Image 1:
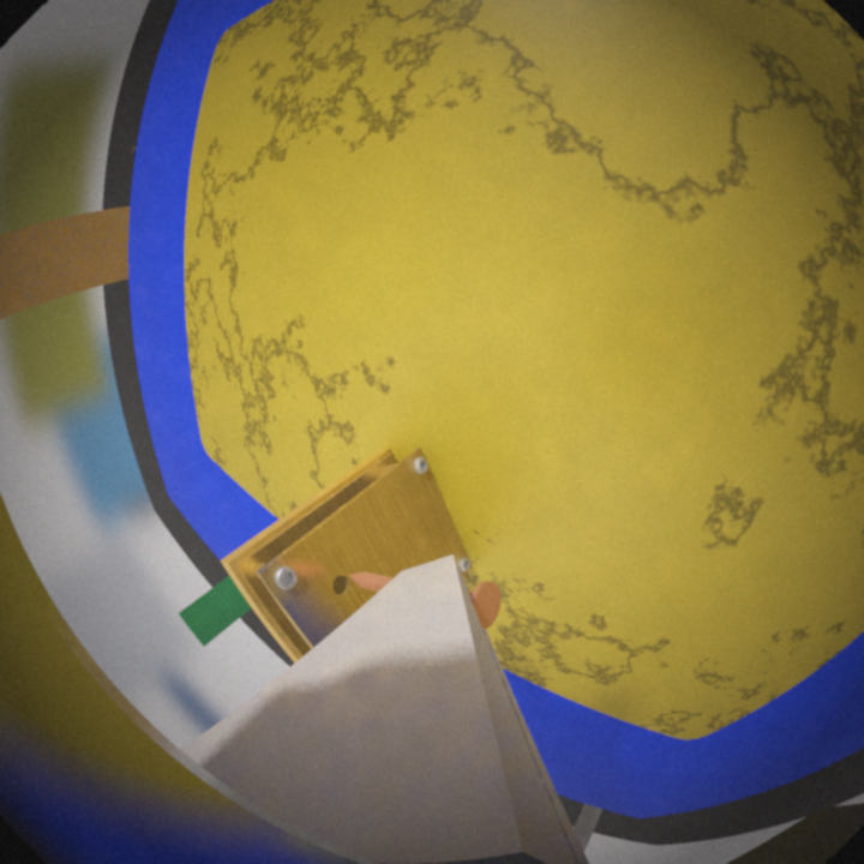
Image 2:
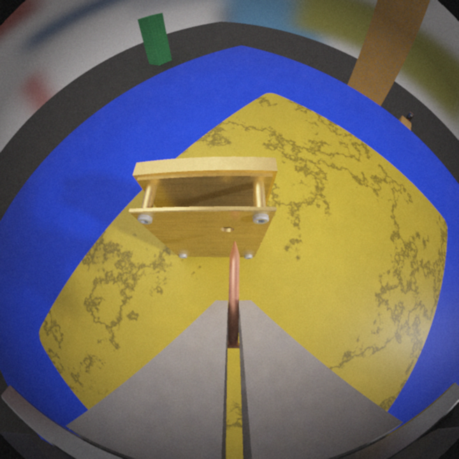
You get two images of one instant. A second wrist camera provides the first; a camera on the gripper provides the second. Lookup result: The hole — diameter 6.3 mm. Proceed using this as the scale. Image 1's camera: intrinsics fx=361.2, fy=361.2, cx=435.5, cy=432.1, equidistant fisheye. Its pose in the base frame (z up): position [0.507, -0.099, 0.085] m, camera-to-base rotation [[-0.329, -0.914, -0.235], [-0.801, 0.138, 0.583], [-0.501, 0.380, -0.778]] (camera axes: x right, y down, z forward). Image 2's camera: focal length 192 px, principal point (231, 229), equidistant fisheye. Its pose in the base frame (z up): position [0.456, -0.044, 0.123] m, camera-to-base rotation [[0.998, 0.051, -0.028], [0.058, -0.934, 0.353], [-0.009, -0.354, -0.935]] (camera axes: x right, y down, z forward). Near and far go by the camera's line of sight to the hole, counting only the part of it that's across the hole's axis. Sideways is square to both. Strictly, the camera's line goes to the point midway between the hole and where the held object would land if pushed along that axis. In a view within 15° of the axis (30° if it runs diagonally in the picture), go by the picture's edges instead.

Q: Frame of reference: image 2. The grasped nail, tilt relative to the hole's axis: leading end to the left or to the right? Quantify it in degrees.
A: 1° right
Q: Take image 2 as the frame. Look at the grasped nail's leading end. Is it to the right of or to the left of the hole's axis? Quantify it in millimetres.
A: 3.4 mm right
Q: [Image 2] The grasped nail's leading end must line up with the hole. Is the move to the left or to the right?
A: Left
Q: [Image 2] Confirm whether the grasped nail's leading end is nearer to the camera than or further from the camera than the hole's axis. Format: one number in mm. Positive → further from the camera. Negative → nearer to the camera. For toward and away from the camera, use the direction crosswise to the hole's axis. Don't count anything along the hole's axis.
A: 1.3
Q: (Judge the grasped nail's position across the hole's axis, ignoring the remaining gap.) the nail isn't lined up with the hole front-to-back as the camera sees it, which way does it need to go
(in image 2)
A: forward, toward the camera
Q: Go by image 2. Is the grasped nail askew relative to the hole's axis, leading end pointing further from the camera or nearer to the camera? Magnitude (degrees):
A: 4° further
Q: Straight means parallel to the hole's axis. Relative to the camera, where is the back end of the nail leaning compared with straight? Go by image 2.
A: Toward the camera
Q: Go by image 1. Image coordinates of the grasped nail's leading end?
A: (350, 575)
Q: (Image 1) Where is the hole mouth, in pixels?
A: (341, 585)
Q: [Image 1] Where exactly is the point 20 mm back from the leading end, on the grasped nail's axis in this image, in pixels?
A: (396, 587)
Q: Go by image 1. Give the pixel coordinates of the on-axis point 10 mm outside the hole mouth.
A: (362, 589)
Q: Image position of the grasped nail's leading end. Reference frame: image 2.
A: (234, 241)
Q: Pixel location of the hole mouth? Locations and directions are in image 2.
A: (227, 229)
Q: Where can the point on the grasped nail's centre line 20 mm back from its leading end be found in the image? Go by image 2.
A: (234, 285)
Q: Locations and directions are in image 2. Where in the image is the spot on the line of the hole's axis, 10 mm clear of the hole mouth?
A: (227, 250)
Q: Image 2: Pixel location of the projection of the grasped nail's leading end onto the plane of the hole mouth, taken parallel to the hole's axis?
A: (234, 230)
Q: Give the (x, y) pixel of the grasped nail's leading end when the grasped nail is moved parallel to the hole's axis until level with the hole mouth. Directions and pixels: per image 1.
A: (338, 574)
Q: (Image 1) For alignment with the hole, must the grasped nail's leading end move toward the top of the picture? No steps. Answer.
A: No
